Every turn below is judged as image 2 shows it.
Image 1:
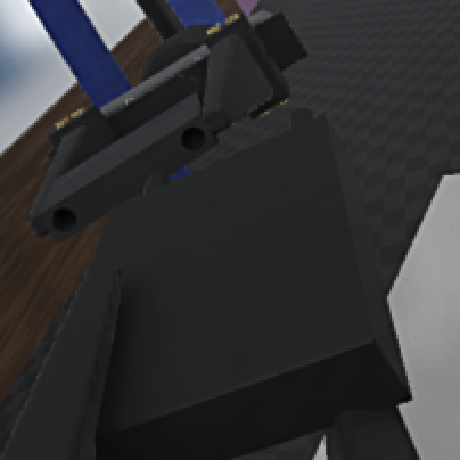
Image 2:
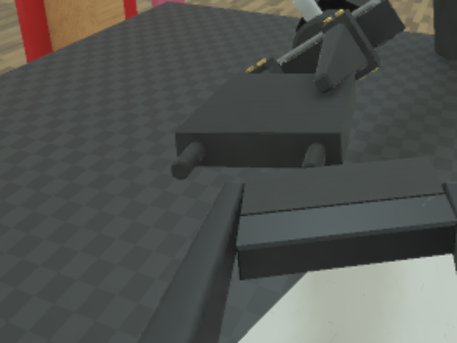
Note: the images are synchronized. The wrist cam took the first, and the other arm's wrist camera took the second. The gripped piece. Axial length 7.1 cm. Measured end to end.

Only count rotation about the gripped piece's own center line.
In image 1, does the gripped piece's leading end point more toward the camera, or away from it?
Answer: Away

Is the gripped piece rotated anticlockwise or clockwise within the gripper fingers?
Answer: Clockwise

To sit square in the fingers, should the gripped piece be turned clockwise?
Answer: No
